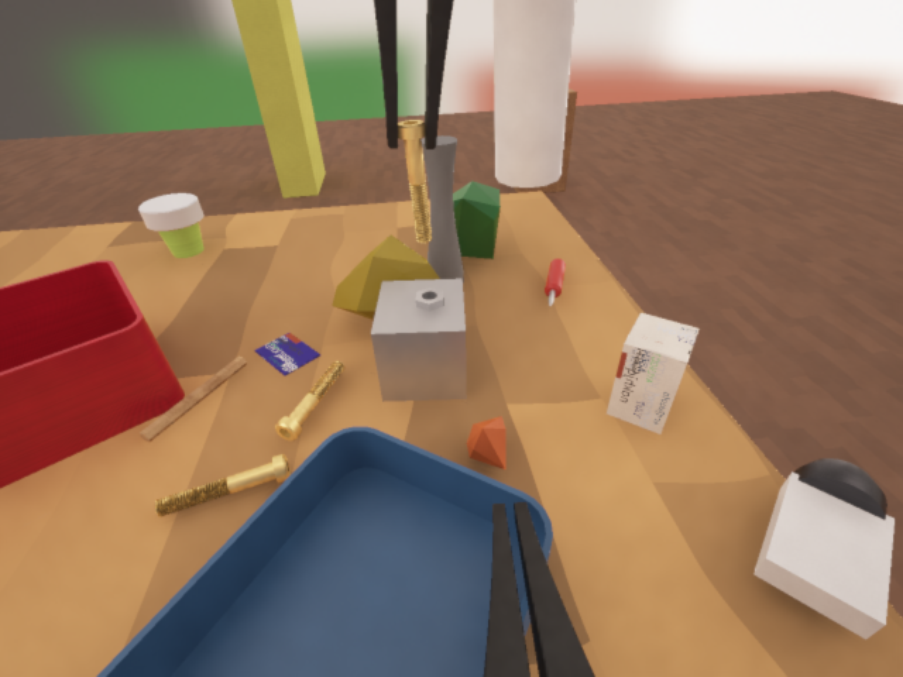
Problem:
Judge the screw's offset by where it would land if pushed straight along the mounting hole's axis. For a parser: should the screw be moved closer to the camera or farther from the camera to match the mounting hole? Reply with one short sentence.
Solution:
It should be moved closer to the camera.
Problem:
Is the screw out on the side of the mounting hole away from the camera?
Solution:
Yes
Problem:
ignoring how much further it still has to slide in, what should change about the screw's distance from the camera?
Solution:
make it closer
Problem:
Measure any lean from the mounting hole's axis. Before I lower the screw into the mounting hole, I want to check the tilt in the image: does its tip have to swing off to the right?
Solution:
No
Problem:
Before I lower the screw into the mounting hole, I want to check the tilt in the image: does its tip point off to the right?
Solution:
Yes
